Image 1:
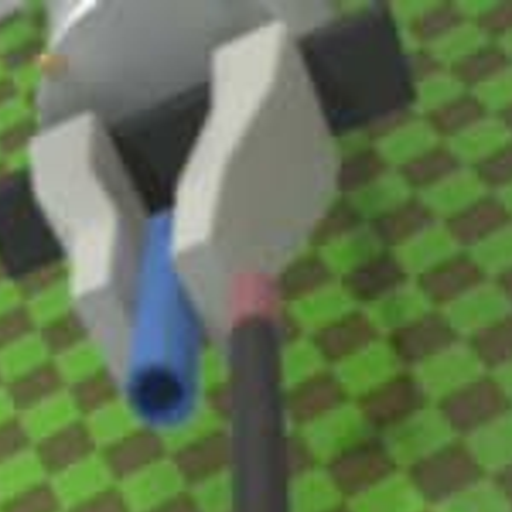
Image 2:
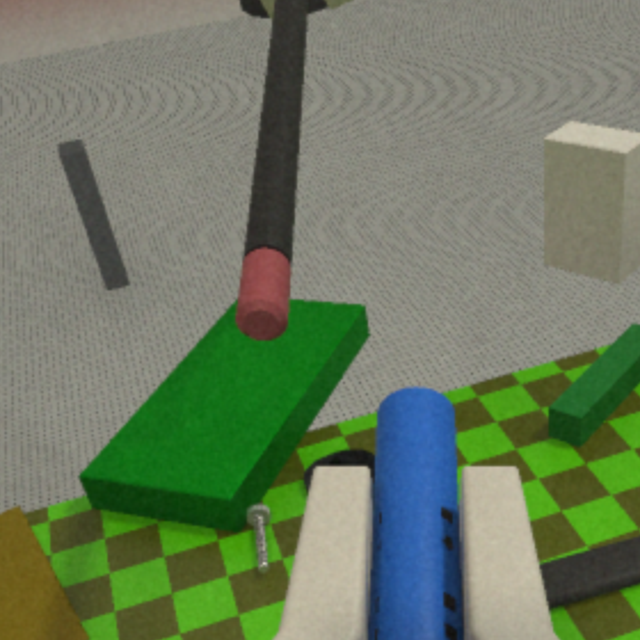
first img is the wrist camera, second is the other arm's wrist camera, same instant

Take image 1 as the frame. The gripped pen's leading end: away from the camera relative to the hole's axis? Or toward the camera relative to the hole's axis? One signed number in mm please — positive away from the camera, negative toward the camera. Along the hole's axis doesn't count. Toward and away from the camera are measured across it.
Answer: -21
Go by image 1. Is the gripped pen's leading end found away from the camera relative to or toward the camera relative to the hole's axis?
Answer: Toward
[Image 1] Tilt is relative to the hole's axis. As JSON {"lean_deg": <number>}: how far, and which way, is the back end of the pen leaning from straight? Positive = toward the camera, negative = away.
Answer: {"lean_deg": 2}
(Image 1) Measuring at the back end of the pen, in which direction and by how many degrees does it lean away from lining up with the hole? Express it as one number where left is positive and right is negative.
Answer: -2°
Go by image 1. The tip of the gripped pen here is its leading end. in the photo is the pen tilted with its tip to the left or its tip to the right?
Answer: left
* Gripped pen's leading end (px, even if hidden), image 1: [252, 290]
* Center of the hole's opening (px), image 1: [160, 395]
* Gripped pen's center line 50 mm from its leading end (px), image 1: [260, 494]
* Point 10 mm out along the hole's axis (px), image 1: [157, 432]
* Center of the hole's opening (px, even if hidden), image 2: [415, 416]
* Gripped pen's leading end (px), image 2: [261, 325]
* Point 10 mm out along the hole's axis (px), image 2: [415, 371]
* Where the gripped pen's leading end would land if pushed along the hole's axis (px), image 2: [256, 349]
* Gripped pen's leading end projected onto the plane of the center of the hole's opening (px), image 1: [253, 271]
